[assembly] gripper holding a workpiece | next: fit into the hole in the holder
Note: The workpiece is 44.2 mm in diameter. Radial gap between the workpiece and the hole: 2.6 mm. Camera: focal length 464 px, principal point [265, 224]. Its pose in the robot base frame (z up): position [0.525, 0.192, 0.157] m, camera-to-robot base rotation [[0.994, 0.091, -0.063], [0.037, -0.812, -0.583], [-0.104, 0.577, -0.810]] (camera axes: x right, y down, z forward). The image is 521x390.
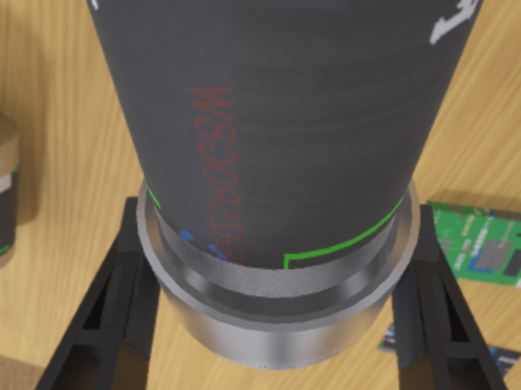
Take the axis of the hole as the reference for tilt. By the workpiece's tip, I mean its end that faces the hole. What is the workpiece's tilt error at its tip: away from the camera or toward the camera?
The tip is off by 3° toward the camera.
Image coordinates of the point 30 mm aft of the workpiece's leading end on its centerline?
[279, 63]
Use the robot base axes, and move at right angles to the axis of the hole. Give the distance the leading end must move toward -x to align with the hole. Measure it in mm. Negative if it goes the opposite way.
-0.3
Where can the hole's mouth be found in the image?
[277, 196]
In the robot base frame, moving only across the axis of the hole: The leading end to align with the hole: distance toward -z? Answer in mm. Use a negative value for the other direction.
2.6
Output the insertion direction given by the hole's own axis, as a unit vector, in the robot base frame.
[0.00, -0.92, -0.39]
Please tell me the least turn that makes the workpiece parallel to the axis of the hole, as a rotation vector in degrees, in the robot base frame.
[3, 0, 0]
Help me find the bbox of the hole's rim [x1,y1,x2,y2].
[155, 108, 401, 311]
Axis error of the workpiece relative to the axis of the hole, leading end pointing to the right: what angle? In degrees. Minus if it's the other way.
0
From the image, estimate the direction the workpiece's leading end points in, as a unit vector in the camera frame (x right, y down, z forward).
[0.00, 0.56, 0.83]
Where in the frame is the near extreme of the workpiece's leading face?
[272, 291]
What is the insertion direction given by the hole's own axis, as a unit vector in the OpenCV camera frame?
[0.01, 0.52, 0.85]
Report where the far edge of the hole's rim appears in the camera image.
[279, 107]
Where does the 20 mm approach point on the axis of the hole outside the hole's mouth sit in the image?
[279, 126]
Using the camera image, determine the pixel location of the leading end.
[275, 196]
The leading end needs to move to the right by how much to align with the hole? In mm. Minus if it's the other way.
0.5
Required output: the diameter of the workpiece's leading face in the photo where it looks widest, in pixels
211 px
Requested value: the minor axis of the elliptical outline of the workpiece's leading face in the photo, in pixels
168 px
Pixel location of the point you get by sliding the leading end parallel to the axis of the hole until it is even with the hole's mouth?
[274, 207]
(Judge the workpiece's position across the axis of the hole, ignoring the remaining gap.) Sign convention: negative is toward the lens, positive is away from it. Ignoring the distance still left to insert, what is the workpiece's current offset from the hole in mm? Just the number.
-2.8
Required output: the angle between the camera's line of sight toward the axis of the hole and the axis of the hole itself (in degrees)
35°
